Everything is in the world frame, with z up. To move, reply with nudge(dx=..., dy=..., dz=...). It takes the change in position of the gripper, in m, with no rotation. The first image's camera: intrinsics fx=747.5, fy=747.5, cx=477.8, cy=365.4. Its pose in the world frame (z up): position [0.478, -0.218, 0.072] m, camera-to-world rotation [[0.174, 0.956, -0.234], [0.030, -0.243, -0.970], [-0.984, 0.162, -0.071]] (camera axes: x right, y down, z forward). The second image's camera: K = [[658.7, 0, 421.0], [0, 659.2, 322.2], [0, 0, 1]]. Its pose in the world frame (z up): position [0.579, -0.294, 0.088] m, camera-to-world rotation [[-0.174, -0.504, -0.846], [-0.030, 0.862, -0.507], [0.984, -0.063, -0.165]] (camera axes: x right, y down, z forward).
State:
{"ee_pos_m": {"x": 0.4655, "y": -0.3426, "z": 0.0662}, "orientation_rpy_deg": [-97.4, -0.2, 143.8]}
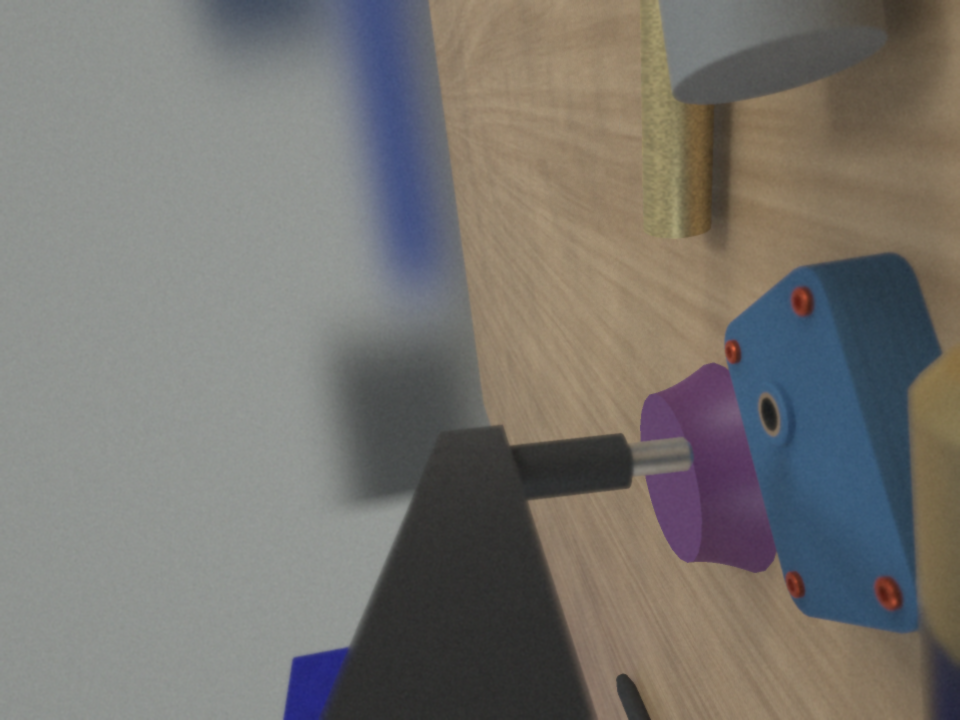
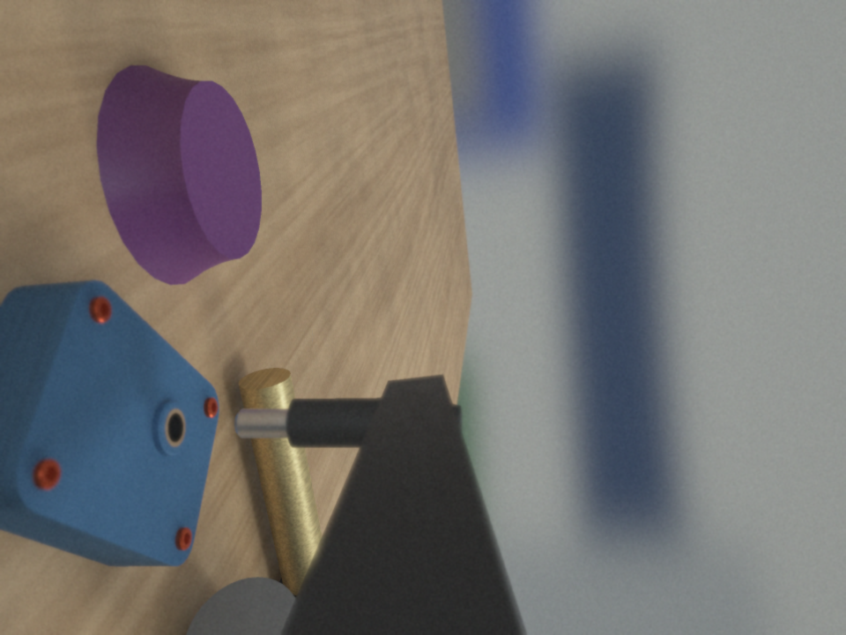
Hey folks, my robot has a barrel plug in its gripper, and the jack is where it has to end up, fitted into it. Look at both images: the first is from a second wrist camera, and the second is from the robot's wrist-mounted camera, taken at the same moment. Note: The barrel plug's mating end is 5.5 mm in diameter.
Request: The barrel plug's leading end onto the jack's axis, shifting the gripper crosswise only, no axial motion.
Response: nudge(dx=-0.0042, dy=-0.0014, dz=0.0000)
